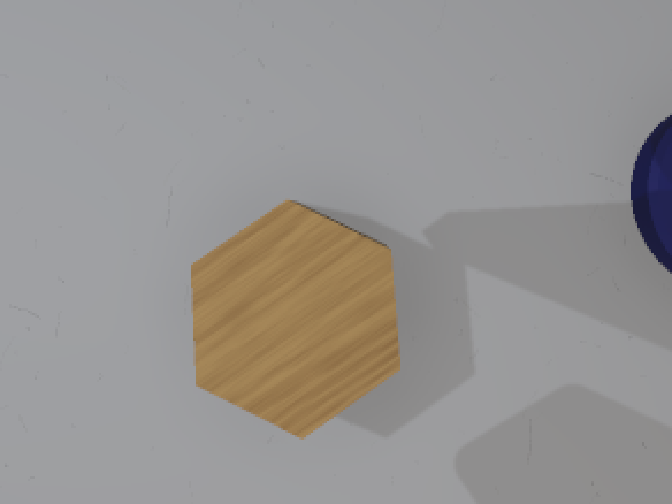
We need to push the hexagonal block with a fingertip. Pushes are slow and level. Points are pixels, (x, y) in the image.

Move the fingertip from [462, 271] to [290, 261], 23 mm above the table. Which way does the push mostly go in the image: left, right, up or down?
left

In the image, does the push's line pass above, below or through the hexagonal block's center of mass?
Above it

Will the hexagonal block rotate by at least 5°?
Yes
